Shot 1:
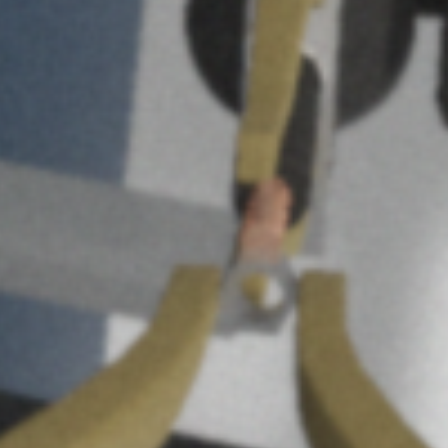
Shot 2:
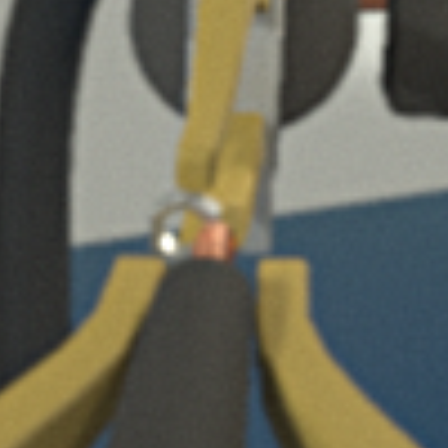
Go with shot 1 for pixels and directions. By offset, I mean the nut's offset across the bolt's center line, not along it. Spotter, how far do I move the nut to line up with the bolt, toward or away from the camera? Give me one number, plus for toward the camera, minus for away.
+4.7 mm
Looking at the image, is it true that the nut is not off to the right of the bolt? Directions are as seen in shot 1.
No
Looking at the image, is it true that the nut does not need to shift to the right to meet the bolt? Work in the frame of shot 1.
Yes
